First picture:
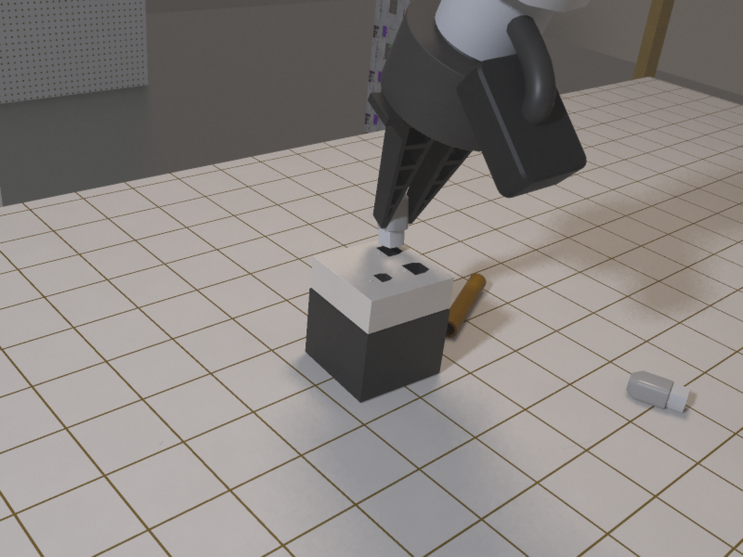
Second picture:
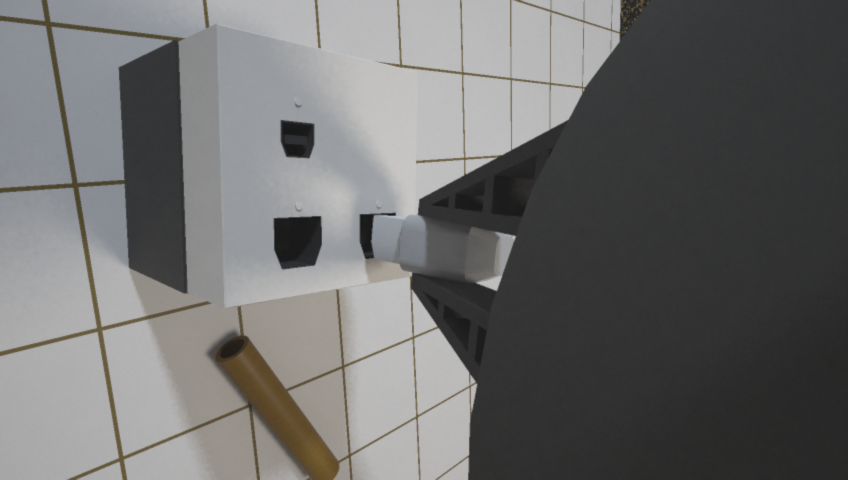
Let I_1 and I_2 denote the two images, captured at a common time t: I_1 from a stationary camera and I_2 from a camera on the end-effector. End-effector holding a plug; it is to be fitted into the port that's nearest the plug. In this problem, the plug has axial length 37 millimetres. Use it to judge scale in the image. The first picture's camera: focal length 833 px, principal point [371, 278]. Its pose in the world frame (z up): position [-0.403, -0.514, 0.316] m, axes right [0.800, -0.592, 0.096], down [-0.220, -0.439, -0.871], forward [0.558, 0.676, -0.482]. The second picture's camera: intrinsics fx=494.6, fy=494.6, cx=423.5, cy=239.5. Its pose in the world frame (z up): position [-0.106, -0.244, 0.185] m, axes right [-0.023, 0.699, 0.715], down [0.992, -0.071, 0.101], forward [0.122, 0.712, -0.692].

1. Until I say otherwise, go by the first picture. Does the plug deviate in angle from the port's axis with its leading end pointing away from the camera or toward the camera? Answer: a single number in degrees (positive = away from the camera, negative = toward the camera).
-10.2

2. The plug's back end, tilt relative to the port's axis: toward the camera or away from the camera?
away

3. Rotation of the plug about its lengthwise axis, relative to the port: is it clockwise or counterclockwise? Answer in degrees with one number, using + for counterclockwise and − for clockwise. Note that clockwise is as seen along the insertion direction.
-4.0

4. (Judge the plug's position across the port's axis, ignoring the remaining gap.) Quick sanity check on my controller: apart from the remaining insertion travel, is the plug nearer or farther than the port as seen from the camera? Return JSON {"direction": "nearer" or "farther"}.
{"direction": "nearer"}

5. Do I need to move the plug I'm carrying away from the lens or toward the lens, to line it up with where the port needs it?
I need to move it away from the lens.

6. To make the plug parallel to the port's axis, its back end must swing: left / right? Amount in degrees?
5.3 degrees right

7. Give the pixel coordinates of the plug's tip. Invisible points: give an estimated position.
[392, 244]

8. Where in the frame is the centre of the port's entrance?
[390, 250]

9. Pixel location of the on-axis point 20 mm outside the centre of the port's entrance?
[393, 222]

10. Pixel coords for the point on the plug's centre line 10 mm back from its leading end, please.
[392, 229]

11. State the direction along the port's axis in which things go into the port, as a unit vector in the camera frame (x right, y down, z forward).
[-0.10, 0.87, 0.48]

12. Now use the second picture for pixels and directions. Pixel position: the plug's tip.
[385, 237]

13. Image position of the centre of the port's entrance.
[378, 235]

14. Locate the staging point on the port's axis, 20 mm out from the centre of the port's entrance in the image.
[426, 242]

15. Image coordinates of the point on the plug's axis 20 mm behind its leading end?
[445, 246]

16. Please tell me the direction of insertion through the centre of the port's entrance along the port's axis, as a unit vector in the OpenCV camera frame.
[-0.71, -0.10, 0.69]

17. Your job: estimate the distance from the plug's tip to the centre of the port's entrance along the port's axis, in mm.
4

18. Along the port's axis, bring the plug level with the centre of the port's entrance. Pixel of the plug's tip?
[375, 235]

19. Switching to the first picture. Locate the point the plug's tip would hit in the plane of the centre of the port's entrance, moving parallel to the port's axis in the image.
[391, 250]
